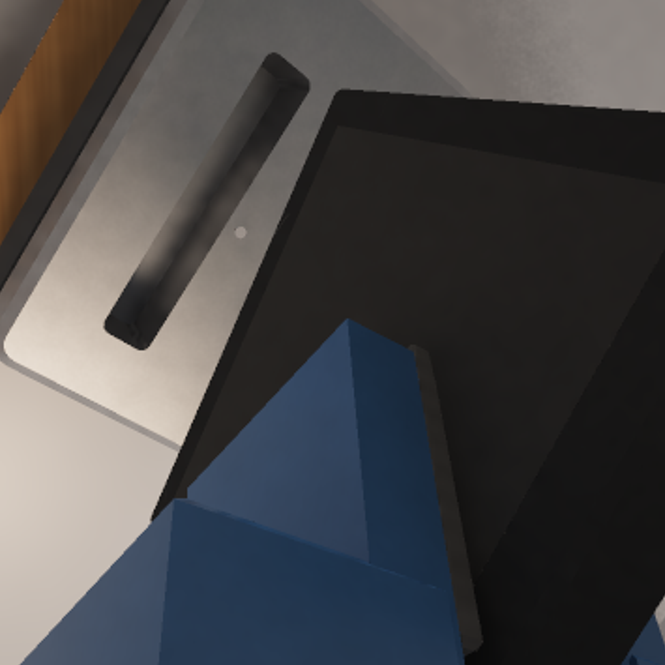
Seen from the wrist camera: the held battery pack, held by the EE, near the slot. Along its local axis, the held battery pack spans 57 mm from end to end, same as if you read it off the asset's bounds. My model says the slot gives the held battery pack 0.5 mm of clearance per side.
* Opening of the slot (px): (205, 208)
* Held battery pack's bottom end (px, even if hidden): (265, 331)
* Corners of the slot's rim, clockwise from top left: (271, 47), (314, 83), (144, 354), (99, 328)
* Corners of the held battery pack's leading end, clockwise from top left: (338, 93), (391, 123), (204, 532), (153, 519)
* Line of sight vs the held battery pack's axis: 24 deg
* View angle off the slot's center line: 14 deg
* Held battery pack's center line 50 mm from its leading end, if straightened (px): (494, 559)
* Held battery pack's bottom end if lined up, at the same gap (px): (303, 272)
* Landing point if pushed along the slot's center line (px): (181, 247)
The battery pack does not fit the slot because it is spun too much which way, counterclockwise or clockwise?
counterclockwise
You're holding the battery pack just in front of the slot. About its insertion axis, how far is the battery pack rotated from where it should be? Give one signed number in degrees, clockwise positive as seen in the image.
-10°
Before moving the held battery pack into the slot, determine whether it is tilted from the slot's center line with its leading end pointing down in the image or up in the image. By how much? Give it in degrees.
Up, 1 deg
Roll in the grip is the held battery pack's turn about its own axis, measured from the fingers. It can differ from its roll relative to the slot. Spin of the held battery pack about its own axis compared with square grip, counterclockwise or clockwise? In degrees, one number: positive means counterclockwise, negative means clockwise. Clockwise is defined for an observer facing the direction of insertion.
4
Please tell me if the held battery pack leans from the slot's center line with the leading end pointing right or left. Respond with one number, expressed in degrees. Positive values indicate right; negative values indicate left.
-2
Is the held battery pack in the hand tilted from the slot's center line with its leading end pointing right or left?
Left
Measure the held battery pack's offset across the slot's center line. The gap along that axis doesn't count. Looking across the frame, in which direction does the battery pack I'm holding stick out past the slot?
To the left.
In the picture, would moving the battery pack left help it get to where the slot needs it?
No
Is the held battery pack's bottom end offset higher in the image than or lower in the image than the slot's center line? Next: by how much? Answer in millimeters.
Lower, 6.4 mm
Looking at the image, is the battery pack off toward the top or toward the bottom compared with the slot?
It's off toward the bottom of the image.
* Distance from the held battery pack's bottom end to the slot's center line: 7.8 mm
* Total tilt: 2 deg
